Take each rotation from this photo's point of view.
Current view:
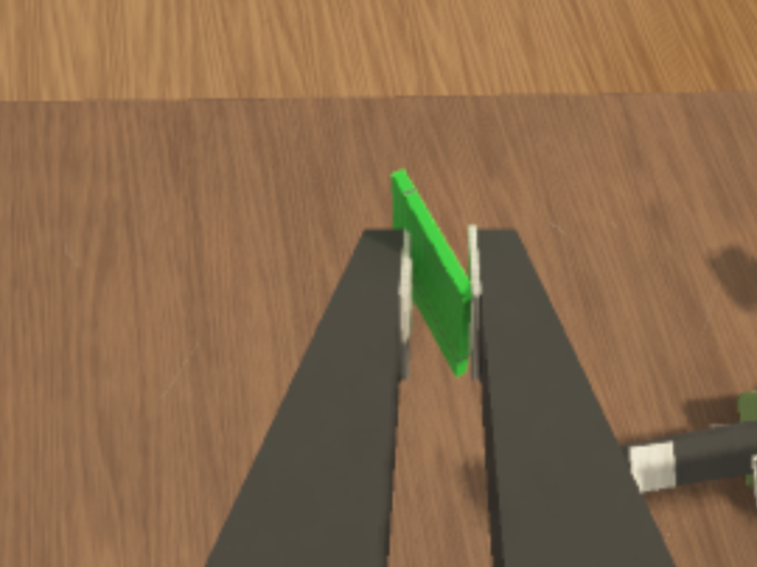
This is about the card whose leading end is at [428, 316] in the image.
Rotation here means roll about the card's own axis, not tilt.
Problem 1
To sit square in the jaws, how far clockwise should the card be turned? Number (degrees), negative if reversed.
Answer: 28
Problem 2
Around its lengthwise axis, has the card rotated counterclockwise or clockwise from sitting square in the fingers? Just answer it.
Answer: Counterclockwise
